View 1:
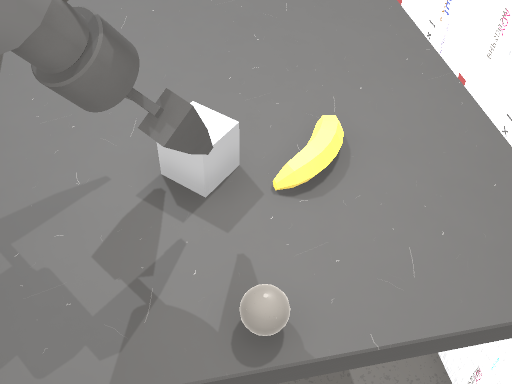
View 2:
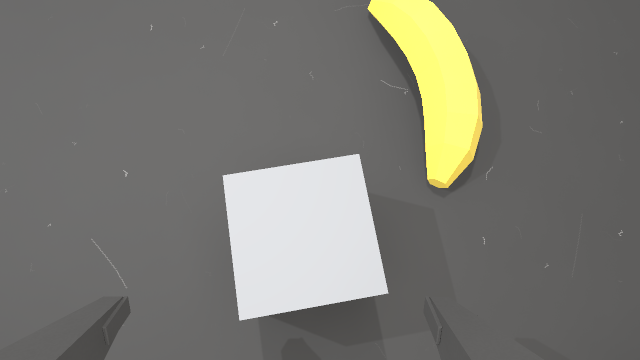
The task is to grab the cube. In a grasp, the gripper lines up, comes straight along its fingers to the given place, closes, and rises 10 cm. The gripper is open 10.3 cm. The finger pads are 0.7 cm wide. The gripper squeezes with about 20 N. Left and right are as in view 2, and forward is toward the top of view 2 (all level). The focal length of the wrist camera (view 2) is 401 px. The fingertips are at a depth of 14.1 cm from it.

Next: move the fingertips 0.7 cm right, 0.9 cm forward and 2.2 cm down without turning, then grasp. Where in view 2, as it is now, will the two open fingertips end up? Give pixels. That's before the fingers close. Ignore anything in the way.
(174, 278) and (425, 278)

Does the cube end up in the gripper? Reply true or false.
true

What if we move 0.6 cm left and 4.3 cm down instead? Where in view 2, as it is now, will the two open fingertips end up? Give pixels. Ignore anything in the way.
(157, 300) and (384, 300)
